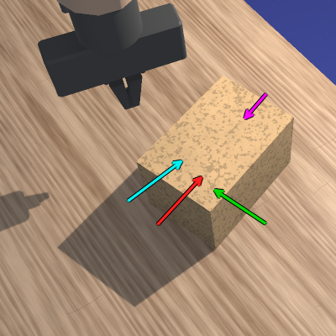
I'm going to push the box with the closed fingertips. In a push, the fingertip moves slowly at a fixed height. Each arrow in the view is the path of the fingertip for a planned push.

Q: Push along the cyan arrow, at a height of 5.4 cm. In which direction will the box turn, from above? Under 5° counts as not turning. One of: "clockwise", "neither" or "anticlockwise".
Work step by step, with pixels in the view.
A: The push goes from (128, 200) to (180, 161).
In the view, it goes mostly right.
The center of mass is at (219, 161). Projected to the push's height, it's at (218, 155).
The push's line passes above the center of mass.
Pushing right, above the center of mass, turns it clockwise.
Answer: clockwise
